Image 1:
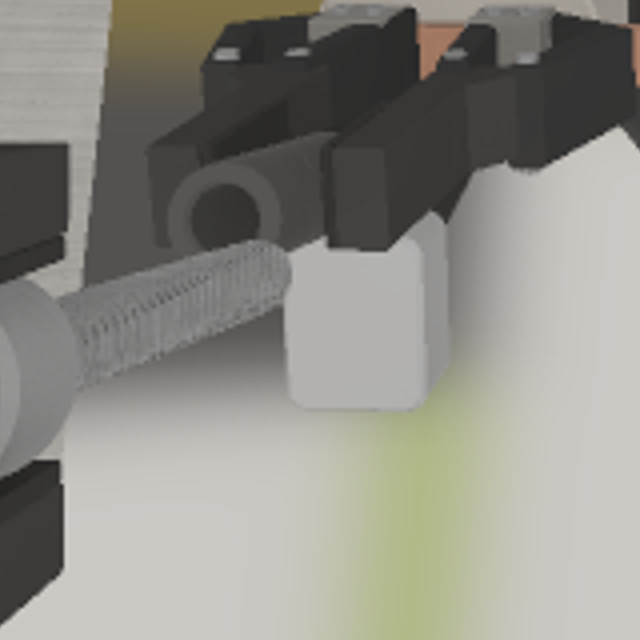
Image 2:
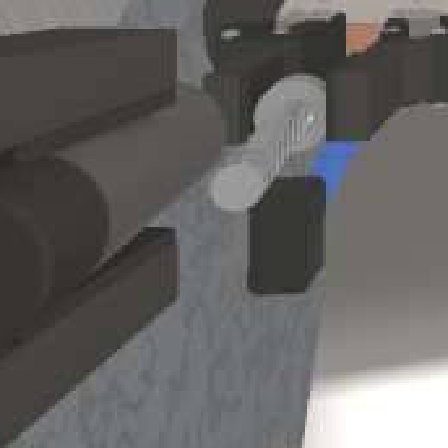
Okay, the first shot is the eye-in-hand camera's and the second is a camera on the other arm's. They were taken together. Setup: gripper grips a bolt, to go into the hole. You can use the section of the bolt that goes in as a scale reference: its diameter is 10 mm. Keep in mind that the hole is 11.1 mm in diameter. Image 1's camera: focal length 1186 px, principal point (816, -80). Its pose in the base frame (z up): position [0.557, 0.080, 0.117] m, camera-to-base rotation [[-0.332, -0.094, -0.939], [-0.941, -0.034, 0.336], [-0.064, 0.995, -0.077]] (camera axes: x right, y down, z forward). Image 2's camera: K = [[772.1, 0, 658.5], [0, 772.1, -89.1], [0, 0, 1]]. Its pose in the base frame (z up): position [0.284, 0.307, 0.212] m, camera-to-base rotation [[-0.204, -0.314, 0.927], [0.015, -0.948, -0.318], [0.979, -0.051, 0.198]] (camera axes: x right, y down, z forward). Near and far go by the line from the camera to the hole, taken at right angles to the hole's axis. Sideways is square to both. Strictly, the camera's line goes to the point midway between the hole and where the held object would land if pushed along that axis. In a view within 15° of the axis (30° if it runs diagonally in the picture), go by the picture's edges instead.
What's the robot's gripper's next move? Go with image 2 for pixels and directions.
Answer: Swing the bolt's back end 4° to the right, pivoting on its leading end. Shift the bolt 2 mm to the left and 18 mm toward the top of the picture. Then slide it straight in.

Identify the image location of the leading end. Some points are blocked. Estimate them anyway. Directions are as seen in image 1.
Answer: (258, 275)

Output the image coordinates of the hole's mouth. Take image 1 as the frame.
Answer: (222, 220)

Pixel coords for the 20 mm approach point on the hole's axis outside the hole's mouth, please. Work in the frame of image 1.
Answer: (146, 249)

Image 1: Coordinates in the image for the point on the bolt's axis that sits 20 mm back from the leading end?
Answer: (174, 305)

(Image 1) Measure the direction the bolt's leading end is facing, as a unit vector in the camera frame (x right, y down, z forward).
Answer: [0.04, 0.12, 0.99]

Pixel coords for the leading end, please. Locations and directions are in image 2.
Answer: (236, 188)

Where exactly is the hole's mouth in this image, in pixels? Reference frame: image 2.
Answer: (168, 134)

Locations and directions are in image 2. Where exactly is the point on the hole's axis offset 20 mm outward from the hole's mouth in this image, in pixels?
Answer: (215, 103)

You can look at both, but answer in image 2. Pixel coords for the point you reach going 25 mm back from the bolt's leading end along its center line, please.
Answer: (267, 148)

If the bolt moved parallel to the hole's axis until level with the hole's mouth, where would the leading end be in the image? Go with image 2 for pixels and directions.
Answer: (183, 240)

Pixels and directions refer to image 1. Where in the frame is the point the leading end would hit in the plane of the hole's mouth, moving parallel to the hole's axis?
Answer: (335, 237)

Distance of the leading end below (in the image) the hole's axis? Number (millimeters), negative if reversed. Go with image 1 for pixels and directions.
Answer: 9
